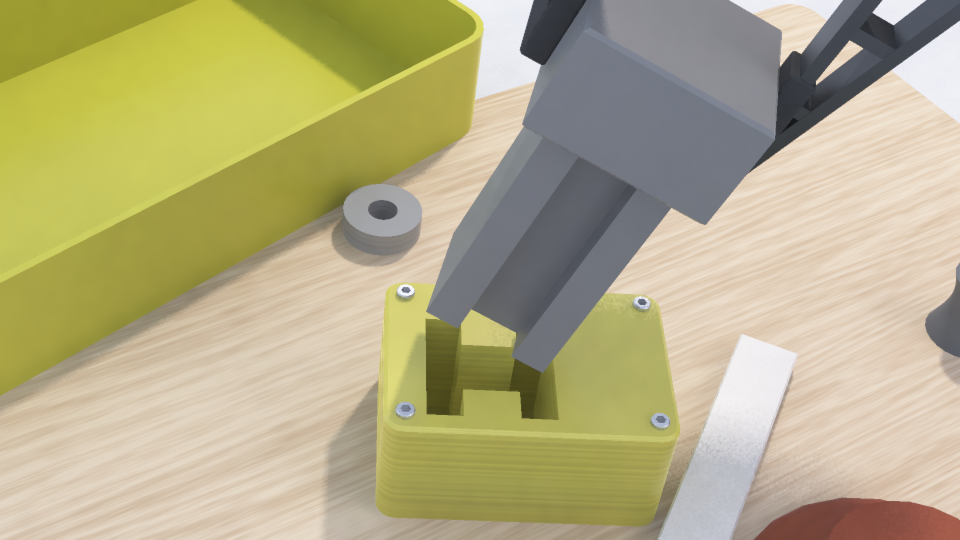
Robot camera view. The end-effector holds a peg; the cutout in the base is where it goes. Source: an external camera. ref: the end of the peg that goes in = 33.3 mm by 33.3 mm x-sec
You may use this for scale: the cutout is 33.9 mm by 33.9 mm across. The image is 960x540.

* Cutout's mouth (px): (490, 367)
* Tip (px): (496, 301)
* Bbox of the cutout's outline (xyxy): [425, 319, 557, 419]
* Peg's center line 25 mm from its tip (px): (542, 236)
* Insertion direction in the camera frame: [-0.10, 0.72, 0.68]
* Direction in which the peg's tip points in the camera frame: [-0.45, 0.65, 0.61]
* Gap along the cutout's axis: 17.3 mm
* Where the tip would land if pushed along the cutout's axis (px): (489, 347)
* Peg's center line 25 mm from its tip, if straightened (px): (508, 229)
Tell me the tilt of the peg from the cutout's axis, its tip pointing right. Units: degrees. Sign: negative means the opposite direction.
-20.5
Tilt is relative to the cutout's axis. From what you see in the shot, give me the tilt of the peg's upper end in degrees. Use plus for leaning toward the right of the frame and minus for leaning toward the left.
20.5°
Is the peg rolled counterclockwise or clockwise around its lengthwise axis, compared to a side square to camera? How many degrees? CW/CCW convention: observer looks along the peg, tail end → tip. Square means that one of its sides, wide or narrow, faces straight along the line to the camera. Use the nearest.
12.3 deg counterclockwise
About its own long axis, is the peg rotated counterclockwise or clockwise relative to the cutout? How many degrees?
14.2 deg clockwise
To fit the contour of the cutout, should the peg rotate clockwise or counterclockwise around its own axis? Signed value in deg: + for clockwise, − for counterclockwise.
-14.2
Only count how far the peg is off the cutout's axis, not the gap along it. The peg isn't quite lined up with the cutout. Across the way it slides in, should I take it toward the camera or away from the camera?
toward
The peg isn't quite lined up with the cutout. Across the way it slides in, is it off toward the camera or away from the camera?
away
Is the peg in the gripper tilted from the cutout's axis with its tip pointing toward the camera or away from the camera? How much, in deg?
2.7 deg toward
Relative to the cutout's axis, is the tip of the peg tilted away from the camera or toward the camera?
Toward
